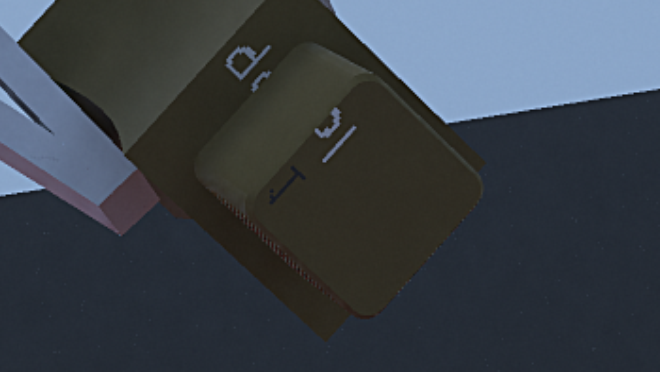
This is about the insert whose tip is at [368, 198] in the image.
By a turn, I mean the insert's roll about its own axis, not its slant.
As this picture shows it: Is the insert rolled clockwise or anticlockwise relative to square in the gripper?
anticlockwise
